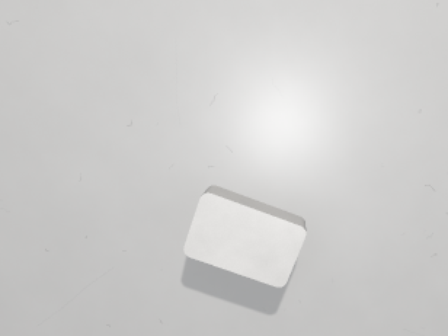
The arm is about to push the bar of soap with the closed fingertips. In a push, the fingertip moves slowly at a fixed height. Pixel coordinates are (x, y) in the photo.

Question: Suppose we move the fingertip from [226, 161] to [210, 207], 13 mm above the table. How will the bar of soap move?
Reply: It slides, and turns counterclockwise by about 15° (seen from above).
